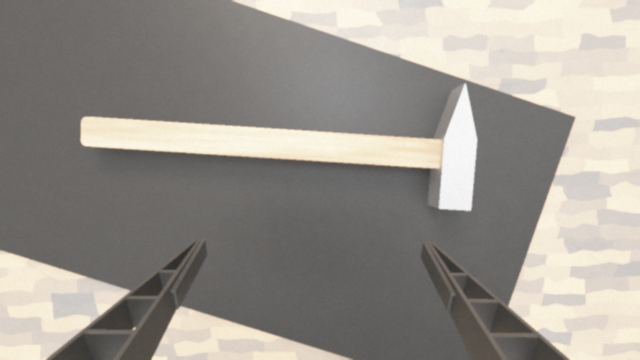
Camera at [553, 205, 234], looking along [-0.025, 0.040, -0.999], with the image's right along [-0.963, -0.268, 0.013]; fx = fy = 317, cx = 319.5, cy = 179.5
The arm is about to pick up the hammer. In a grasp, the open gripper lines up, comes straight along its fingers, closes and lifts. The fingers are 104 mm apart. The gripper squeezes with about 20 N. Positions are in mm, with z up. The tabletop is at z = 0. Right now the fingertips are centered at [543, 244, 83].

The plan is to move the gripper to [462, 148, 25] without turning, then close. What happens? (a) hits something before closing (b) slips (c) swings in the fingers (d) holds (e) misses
e

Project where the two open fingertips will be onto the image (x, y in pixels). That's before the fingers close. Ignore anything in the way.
[392, 117] and [548, 120]
